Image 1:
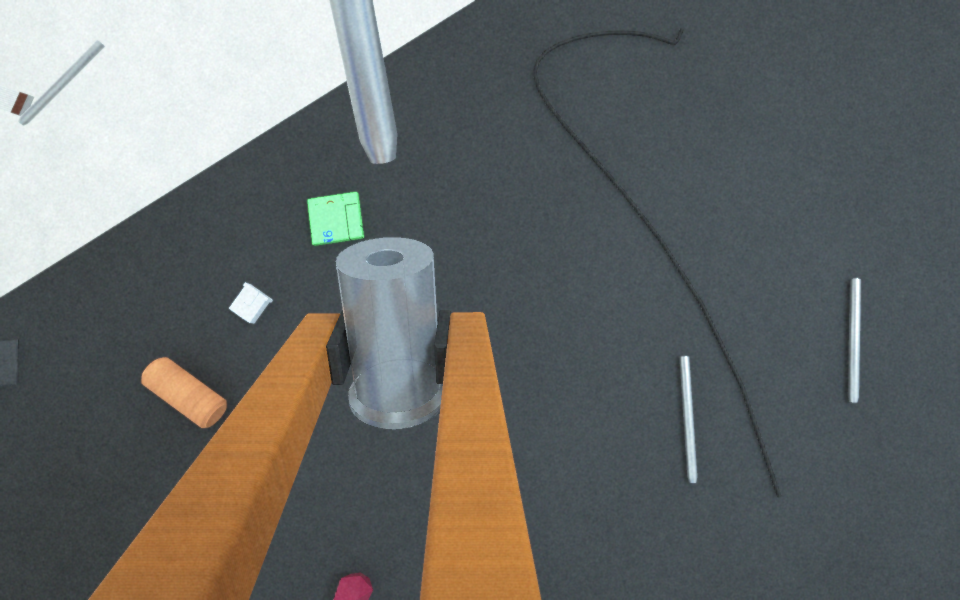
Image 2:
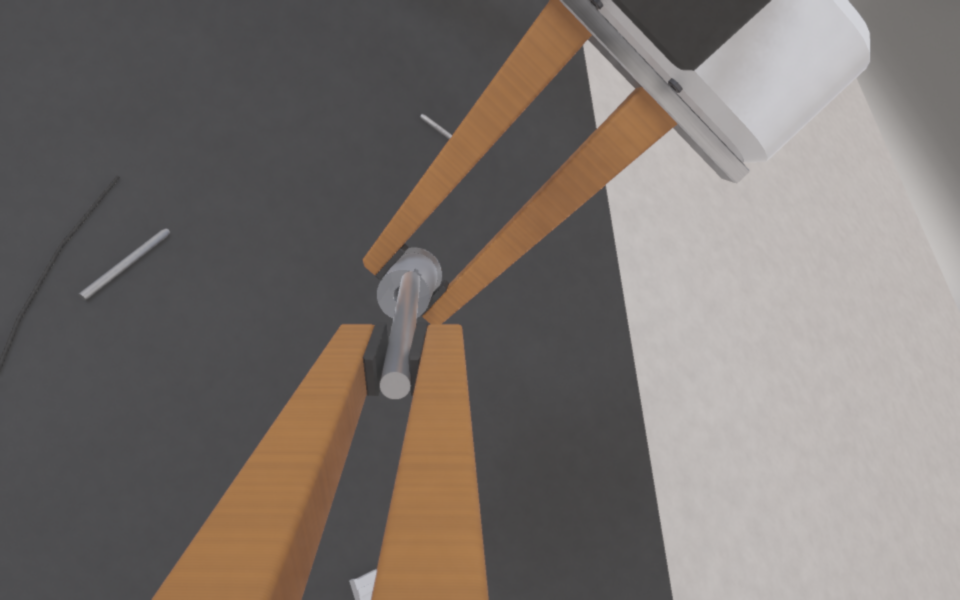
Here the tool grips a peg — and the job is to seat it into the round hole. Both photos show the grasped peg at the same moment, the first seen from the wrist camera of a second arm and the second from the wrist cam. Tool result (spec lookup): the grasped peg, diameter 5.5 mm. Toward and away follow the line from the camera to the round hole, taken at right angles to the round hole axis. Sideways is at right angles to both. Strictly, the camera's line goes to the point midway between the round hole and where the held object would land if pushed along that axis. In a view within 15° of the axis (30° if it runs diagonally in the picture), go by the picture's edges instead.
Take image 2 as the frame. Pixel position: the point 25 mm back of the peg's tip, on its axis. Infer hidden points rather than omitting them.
[407, 304]
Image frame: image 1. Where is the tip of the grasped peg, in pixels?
[382, 159]
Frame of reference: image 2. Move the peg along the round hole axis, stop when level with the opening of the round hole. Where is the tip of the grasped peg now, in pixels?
[419, 261]
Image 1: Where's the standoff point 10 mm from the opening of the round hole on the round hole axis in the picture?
[379, 206]
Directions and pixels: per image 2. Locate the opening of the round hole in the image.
[403, 295]
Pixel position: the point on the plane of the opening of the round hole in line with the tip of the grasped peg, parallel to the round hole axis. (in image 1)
[395, 290]
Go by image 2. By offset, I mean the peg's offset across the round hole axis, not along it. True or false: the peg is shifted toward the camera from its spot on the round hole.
True
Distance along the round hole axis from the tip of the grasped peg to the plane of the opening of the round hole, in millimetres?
22 mm
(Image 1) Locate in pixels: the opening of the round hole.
[385, 257]
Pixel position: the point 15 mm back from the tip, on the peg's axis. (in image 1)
[361, 50]
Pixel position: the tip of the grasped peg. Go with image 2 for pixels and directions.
[411, 277]
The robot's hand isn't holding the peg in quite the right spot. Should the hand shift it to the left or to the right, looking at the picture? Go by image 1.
It should shift it to the left.
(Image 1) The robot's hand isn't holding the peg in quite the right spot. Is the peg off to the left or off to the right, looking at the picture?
It's off to the right.
